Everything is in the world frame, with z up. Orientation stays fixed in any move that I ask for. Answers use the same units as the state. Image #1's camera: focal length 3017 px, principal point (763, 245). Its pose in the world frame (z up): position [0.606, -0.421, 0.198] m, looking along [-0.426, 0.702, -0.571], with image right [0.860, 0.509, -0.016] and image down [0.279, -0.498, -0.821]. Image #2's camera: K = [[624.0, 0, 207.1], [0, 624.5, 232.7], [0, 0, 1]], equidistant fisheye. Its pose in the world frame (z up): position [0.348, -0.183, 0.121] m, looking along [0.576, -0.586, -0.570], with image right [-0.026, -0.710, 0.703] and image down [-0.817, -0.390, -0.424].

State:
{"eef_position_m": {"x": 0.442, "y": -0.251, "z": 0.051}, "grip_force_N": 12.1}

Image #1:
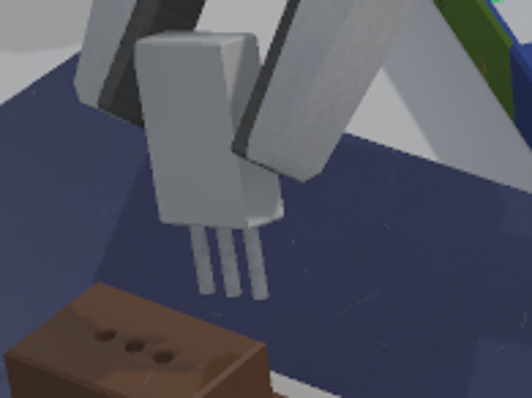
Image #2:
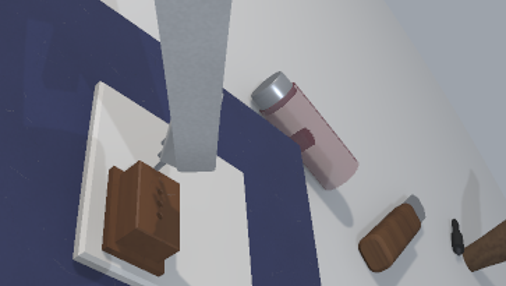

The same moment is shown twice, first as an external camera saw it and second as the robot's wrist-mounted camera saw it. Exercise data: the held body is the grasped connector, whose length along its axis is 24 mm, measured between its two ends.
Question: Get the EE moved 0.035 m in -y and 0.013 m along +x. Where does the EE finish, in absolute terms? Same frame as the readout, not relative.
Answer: {"x": 0.455, "y": -0.286, "z": 0.051}

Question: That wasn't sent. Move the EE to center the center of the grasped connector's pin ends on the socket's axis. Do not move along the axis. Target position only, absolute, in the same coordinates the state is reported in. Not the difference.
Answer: {"x": 0.433, "y": -0.256, "z": 0.051}
